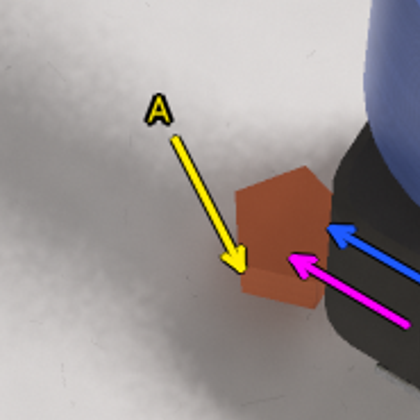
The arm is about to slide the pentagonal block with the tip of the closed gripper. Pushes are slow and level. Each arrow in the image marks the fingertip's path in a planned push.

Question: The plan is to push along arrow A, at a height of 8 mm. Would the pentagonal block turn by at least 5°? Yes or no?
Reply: Yes
